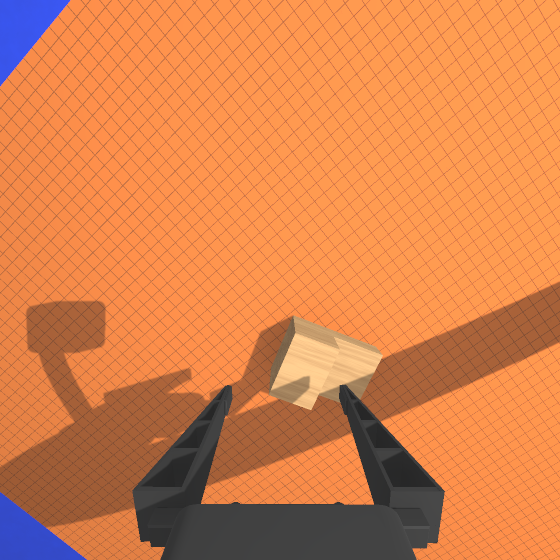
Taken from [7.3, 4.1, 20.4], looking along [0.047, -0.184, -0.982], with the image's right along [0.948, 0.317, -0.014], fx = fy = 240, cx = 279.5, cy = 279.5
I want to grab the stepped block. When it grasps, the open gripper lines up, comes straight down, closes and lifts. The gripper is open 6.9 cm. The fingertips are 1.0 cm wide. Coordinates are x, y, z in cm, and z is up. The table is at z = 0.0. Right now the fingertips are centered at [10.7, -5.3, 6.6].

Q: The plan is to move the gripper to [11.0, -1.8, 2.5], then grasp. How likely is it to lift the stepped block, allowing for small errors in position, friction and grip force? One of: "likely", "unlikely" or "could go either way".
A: unlikely

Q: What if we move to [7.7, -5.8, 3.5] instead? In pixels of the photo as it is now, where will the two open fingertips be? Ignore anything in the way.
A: [202, 360] and [292, 360]

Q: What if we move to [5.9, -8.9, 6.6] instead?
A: [148, 416] and [252, 416]

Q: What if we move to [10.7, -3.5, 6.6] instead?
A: [240, 367] and [349, 366]

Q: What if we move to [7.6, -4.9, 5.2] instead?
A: [196, 361] and [295, 361]
